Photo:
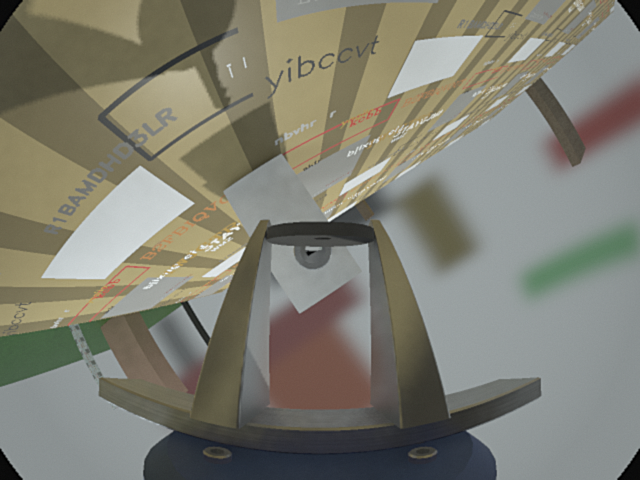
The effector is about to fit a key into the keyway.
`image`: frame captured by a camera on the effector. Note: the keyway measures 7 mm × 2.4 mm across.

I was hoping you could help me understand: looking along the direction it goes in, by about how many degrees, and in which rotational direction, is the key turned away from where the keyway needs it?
34° clockwise
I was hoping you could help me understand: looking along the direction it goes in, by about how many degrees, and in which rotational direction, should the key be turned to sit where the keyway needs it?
34° counterclockwise
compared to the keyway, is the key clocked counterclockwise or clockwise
clockwise
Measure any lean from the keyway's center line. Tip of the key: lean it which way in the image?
Right
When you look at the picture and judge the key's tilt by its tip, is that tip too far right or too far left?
The tip is too far left.
